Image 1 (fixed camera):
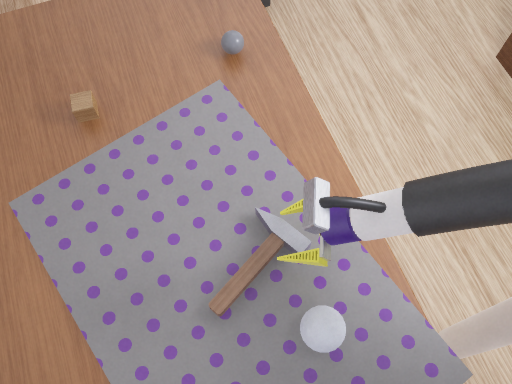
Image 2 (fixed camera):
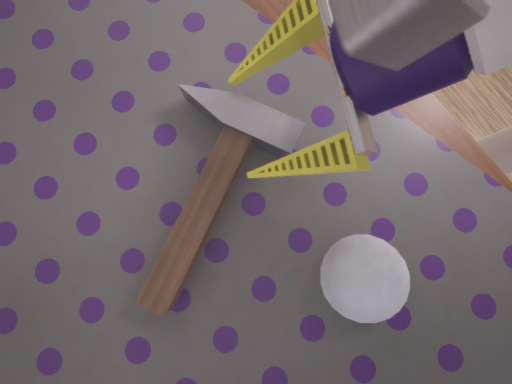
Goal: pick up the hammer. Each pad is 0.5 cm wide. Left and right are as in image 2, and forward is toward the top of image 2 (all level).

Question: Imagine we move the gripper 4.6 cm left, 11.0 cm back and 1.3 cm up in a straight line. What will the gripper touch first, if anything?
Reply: Nothing
